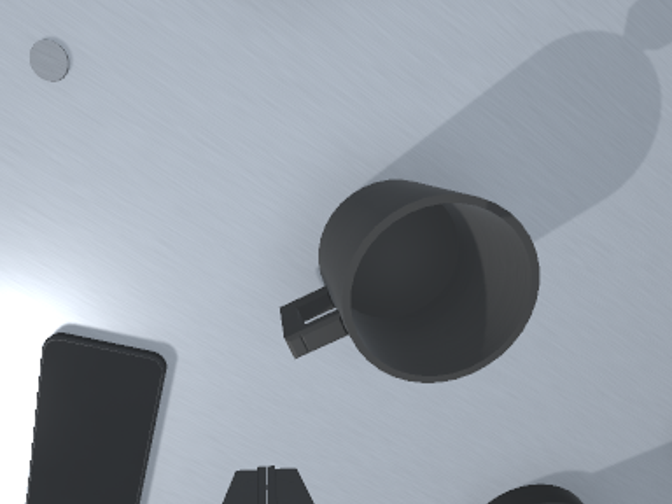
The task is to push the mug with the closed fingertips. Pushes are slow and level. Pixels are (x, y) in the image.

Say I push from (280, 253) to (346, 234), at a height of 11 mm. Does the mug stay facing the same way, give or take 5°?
No.
